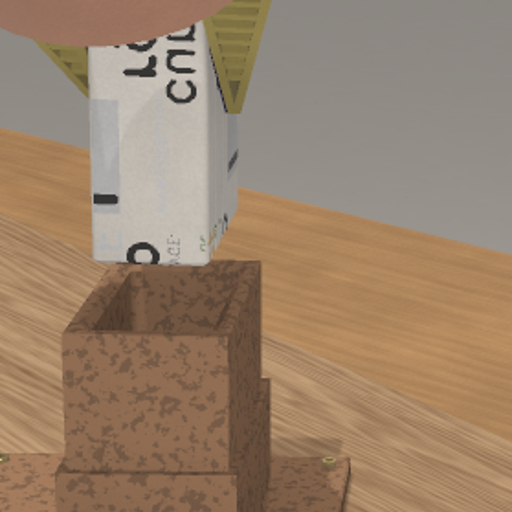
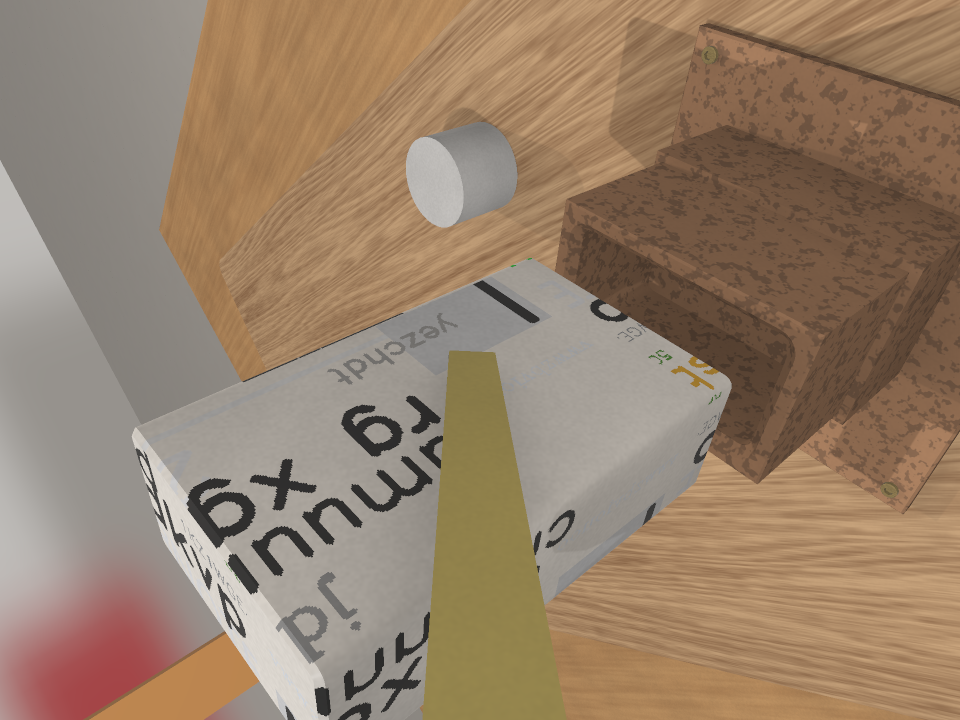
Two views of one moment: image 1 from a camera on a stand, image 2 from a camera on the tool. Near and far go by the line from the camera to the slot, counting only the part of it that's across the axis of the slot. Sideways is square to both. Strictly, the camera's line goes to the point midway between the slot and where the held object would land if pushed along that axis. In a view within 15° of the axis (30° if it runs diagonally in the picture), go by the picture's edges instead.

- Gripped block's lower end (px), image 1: (169, 235)
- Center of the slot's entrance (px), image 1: (168, 294)
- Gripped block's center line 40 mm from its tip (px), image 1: (167, 71)
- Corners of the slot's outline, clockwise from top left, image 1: (131, 262), (239, 265), (209, 329), (87, 327)
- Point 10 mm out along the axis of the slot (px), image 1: (167, 255)
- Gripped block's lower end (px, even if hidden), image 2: (610, 365)
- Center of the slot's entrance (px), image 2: (657, 338)
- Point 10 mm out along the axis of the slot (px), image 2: (626, 357)
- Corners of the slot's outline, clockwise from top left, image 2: (578, 229), (788, 345), (742, 454), (560, 333)
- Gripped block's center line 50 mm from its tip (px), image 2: (398, 491)
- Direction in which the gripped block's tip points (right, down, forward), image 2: [0.74, -0.38, 0.56]
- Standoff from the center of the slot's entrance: 15 mm
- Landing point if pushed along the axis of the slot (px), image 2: (658, 336)
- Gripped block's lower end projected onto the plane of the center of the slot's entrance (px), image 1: (170, 294)
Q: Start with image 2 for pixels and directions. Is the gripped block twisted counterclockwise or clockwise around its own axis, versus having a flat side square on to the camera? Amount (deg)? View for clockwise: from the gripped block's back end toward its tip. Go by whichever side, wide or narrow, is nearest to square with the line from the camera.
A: Counterclockwise, 34.4°
